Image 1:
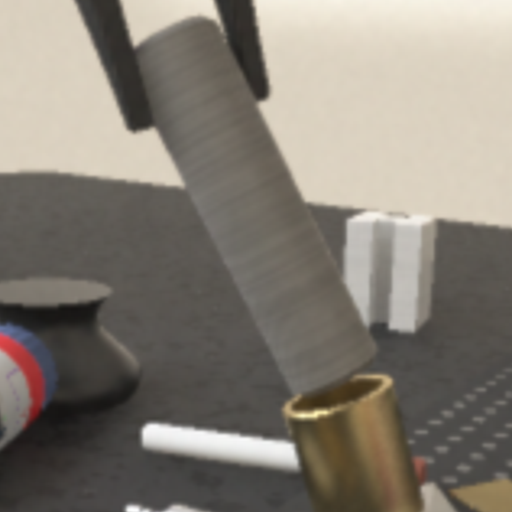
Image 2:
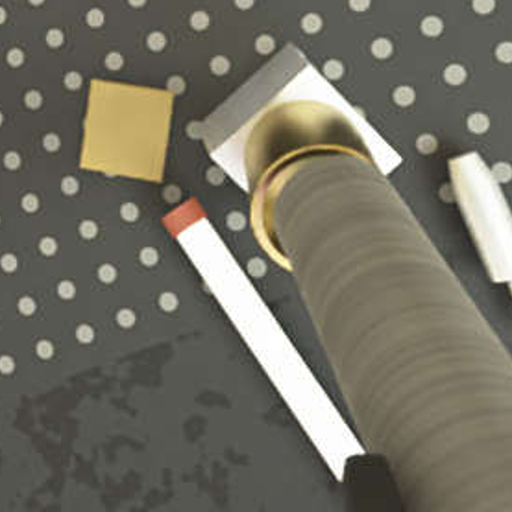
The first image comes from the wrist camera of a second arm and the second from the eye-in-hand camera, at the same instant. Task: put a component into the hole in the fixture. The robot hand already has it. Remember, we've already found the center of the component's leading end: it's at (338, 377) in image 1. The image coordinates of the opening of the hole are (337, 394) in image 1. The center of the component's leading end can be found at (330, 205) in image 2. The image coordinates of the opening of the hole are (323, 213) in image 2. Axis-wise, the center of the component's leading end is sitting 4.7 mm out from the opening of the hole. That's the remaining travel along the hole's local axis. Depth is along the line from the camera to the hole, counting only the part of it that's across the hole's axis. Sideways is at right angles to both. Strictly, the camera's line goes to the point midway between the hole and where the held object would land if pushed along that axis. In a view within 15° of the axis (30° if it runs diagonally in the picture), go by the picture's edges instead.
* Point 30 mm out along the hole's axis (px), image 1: (304, 276)
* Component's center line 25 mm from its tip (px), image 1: (291, 285)
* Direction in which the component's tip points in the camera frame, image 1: [0.45, 0.87, 0.22]
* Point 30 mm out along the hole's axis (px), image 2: (346, 283)
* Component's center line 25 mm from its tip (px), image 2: (371, 280)
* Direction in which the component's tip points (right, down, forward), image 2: [-0.06, -0.37, 0.93]
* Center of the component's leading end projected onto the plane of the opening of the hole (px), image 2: (327, 196)
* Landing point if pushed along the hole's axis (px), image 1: (343, 395)

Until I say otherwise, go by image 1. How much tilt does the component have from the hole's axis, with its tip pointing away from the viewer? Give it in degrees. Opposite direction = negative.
-2

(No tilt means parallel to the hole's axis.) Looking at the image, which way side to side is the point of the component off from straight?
Right

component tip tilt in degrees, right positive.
11

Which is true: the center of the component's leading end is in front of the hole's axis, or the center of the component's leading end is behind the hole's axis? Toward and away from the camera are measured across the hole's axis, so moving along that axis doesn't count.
In front

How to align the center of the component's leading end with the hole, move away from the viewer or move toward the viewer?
Away

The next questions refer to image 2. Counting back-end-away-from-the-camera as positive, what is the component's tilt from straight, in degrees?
10 degrees

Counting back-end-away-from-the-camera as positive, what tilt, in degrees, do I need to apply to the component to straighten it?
-10 degrees
